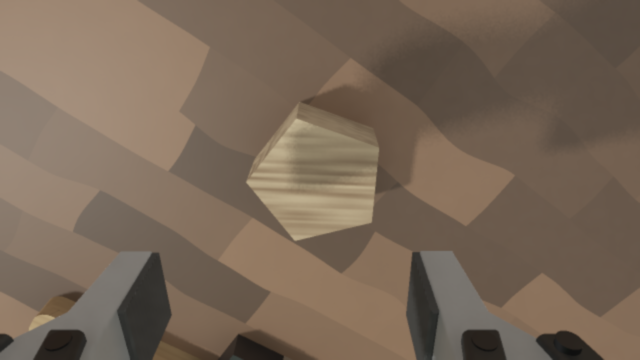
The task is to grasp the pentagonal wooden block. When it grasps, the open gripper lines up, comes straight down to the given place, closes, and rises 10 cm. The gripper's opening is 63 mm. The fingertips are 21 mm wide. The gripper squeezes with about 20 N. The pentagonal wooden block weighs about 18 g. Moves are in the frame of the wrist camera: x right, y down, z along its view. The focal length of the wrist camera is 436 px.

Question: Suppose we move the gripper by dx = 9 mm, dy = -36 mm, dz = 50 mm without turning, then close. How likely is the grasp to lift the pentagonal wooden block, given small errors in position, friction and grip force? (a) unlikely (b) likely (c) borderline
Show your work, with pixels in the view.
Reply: Open fingertips: (236, 157) and (404, 156)
Their height above the table: 6 mm
Way in: clear.
The fingers overlap it by 14 mm from their tips.
Width at the pads: 45 mm
Once gripped, the pads press on it head-on.
Weight: about 18 g
Center of mass: (317, 172), 5 mm horizontally from the middle of where it's gripped
The pads can hold that.
Answer: b

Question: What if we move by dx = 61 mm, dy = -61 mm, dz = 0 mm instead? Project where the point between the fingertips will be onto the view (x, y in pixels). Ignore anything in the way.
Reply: (521, 49)

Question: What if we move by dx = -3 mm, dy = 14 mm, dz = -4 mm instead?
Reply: (275, 344)

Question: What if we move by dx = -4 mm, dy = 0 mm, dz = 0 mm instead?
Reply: (270, 284)

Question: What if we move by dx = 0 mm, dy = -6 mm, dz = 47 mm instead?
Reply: (296, 236)

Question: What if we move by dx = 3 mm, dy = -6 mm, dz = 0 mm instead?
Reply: (299, 262)
